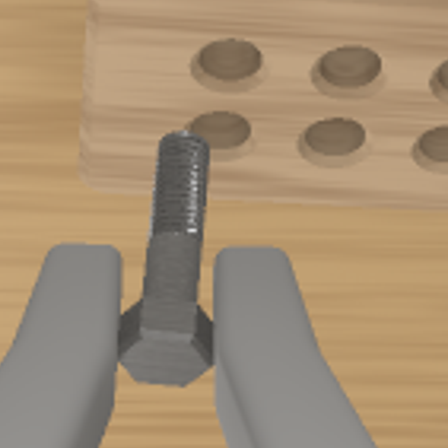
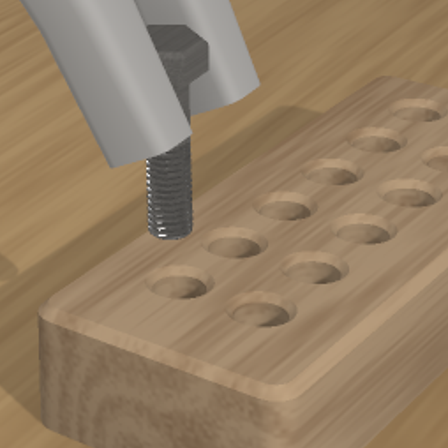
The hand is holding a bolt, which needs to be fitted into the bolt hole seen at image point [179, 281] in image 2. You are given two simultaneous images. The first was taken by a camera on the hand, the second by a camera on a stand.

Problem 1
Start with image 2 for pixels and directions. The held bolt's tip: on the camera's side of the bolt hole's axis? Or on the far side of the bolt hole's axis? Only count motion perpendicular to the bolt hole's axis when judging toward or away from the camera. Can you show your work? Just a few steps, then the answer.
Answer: Image 2: tip at [170, 229], bolt hole at [179, 281]
Image 1: tip at [184, 146], bolt hole at [230, 66]
Let g be the gap along the axis, d the offset away from image 2's camera, and s the offset to the right in image 2
s ≈ -1.2 mm
In image 2 it looks 6.8 mm out along the axis: 0.88 g + 0.48 d = 6.8
In image 1 it looks -5.3 mm across the axis (right is positive): 0.89 d + 0.46 s = -5.3
Solving: g = 10.6 mm, d = -5.3 mm
So: Camera's side
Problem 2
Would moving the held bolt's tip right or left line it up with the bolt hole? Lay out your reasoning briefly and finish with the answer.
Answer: Tip at [170, 229], bolt hole at [179, 281]
Gap along the axis ≈ 10.6 mm
Pushed straight in, it lands at [170, 301]
Its miss has a component of 9.1 px left
Scale that way ≈ 7.49 px/mm
Offset = 9.1 / 7.49 = 1.2 mm
So: Right
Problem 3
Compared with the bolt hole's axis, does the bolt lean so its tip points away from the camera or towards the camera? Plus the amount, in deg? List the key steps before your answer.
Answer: If it were straight, the bolt would be seen about 63° from end-on
It's seen about 59° from end-on
Its rear end leans 63 - 59 = 4° towards the camera, so its tip points away from the camera
So: Away, 4°
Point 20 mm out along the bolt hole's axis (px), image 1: [232, 206]
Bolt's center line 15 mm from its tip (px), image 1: [173, 258]
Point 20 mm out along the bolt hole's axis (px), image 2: [180, 147]
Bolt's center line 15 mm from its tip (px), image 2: [167, 128]
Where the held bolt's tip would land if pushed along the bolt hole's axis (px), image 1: [185, 74]
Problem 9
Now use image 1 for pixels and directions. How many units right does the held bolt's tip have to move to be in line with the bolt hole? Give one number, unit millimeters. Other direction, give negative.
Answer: 5.2
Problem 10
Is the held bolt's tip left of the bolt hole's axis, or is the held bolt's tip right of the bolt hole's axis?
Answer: Left
